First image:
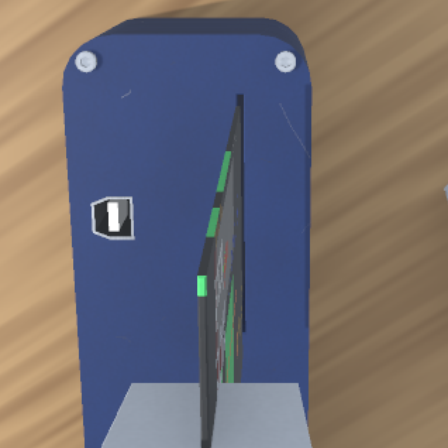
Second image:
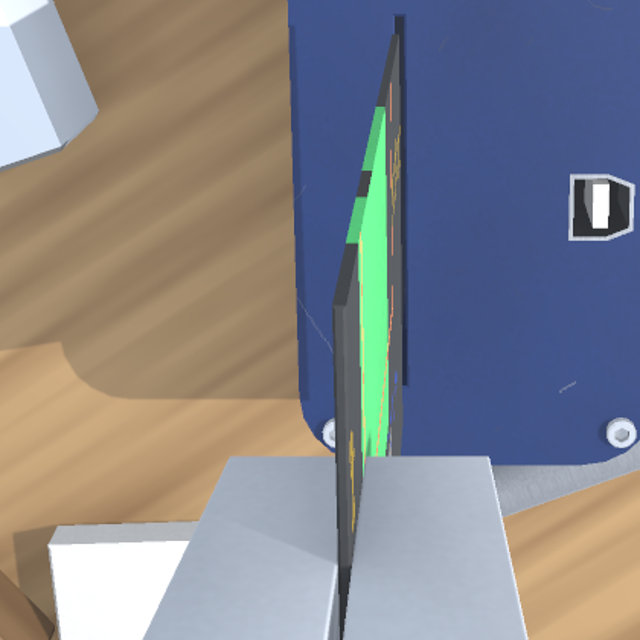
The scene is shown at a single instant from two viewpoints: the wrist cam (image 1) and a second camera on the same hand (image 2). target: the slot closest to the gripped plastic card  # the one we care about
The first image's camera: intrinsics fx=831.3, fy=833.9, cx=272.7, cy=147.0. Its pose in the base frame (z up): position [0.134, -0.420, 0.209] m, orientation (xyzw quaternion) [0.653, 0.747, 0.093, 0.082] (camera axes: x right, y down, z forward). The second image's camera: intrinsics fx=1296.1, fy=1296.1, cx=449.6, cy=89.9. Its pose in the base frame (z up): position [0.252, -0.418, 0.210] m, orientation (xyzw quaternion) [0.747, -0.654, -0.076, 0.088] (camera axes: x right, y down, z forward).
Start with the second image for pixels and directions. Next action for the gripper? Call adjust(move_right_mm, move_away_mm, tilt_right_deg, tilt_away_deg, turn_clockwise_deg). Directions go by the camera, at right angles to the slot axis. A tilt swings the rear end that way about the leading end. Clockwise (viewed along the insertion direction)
adjust(0.0, -0.1, 0, 0, 0)
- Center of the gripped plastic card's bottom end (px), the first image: [239, 236]
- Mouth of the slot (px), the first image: [241, 218]
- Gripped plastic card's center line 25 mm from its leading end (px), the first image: [233, 285]
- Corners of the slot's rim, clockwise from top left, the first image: [237, 99], [243, 99], [245, 328], [239, 328]
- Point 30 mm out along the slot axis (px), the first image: [235, 272]
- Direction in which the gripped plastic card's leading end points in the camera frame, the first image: [0.00, -0.24, 0.97]
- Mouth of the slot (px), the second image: [400, 207]
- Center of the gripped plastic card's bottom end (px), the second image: [397, 235]
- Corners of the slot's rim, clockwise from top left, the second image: [394, 23], [403, 23], [406, 380], [397, 380]
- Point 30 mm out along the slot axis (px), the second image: [391, 289]
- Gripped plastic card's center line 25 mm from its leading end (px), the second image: [388, 313]
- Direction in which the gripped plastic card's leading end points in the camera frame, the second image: [0.00, -0.24, 0.97]
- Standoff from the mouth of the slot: 11 mm
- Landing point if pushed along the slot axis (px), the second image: [400, 208]
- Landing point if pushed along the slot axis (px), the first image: [241, 217]
